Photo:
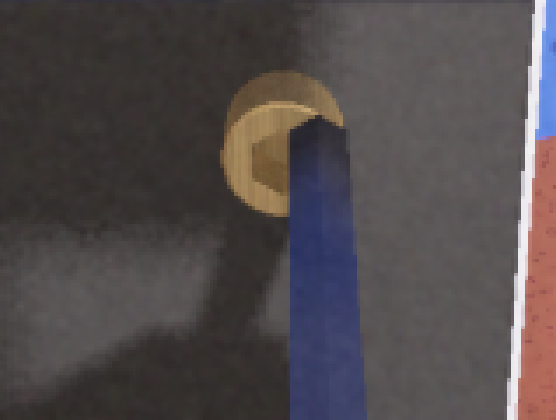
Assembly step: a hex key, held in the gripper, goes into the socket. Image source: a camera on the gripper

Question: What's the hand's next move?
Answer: Tilt the hex key's back end 4° nearer to the camera, pivoting on its tip. Move the hex key 3.4 mm to the left and 3.5 mm further from the camera. Then slide it straight in.
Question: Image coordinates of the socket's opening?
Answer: (282, 162)
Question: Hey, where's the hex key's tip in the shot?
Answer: (317, 144)
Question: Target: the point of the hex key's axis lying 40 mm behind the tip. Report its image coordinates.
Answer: (326, 375)
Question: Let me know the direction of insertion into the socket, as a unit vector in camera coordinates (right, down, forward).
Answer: [-0.01, -0.60, 0.80]
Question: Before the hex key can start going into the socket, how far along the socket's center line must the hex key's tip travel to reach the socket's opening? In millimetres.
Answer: 3.5 mm
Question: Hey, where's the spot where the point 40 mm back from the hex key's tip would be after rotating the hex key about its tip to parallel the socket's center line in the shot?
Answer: (316, 347)
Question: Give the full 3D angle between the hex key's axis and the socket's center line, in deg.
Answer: 4°
